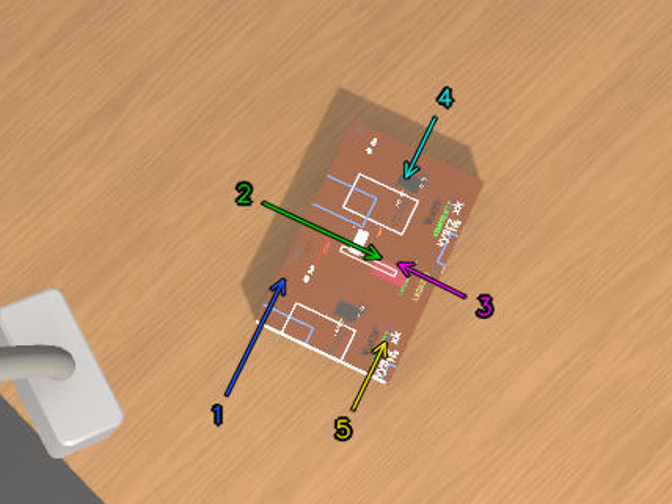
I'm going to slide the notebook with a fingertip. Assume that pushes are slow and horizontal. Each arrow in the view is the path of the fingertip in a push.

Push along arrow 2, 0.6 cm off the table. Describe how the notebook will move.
It slides along with almost no turn.
